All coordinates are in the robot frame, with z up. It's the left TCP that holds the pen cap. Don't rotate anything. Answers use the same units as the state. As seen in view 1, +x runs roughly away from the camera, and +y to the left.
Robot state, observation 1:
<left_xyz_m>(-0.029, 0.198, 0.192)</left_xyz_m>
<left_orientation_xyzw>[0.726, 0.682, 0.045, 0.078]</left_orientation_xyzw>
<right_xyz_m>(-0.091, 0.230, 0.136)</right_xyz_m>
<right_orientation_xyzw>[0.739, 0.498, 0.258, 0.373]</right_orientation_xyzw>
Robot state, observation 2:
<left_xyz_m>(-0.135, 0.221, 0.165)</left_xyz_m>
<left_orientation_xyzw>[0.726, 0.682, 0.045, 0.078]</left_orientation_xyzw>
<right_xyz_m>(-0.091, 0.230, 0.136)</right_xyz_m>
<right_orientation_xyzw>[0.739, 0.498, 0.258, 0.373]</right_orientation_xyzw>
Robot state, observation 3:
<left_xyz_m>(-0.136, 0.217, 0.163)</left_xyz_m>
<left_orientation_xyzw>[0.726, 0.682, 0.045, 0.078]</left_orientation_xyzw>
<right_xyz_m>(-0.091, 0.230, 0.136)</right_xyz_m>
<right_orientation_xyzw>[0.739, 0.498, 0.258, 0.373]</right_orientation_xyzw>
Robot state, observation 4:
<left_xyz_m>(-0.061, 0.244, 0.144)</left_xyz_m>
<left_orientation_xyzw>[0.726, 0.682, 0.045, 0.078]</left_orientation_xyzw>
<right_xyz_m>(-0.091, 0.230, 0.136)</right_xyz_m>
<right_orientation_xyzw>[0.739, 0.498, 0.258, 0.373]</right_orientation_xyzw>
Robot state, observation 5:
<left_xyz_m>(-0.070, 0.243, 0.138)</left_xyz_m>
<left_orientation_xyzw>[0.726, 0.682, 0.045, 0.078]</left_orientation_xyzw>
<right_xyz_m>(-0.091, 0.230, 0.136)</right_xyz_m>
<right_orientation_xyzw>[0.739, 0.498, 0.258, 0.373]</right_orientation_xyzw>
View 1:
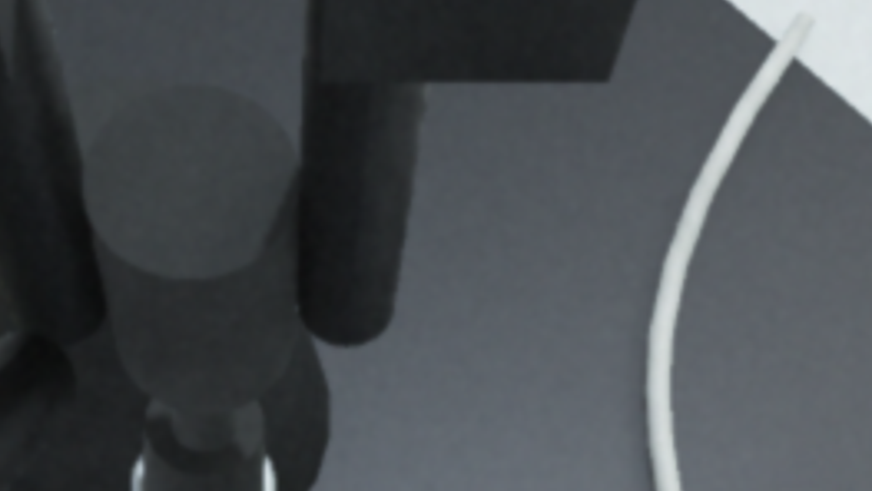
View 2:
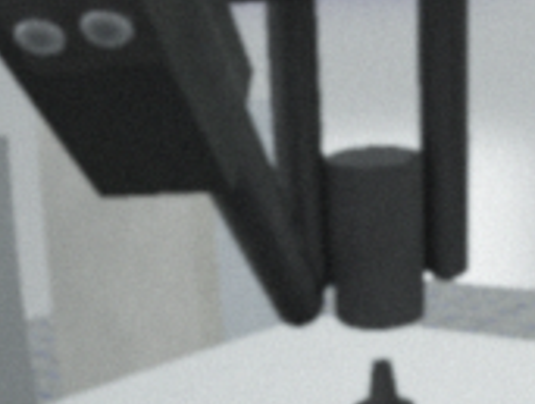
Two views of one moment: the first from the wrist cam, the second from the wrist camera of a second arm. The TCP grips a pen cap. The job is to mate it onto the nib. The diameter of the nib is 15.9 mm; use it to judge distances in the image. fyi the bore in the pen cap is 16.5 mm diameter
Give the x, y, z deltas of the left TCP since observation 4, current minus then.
(-0.009, -0.001, -0.006)

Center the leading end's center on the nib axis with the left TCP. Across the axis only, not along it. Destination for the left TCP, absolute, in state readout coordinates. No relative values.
(-0.070, 0.243, 0.138)

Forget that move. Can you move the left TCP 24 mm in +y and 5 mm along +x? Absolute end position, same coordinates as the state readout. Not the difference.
(-0.065, 0.267, 0.138)
